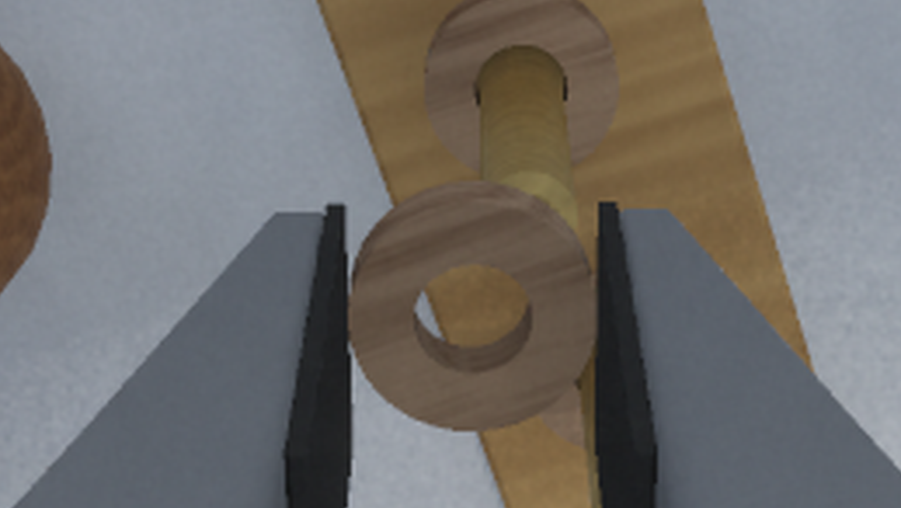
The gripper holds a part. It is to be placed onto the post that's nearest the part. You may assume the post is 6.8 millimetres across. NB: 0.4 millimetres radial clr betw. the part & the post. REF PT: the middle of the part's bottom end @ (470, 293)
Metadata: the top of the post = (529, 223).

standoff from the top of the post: 1.04 cm
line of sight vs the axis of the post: 21 degrees

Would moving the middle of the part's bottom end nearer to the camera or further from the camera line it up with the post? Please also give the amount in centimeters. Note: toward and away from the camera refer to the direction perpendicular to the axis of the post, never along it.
0.08 cm nearer

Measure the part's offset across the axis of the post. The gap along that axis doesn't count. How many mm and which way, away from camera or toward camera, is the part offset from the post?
0.8 mm away from the camera.
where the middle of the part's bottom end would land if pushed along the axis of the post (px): (471, 236)

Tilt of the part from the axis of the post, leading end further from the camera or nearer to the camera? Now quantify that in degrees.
1 degree nearer
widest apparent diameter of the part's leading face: 243 px
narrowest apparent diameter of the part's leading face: 222 px
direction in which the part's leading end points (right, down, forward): [-0.04, -0.43, 0.90]
